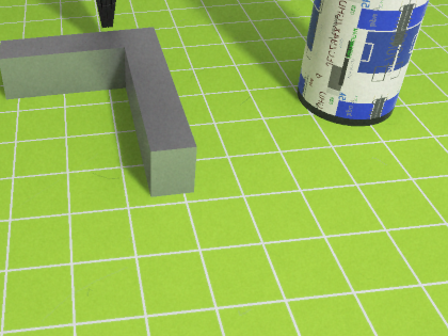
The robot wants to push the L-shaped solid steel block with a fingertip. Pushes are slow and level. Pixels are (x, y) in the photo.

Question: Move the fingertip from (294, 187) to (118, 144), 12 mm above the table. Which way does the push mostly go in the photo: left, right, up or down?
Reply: left

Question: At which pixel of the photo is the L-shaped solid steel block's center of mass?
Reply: (115, 85)

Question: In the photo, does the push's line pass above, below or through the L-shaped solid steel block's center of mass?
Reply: Below it

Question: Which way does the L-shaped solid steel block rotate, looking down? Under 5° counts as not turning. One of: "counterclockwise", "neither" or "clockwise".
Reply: clockwise
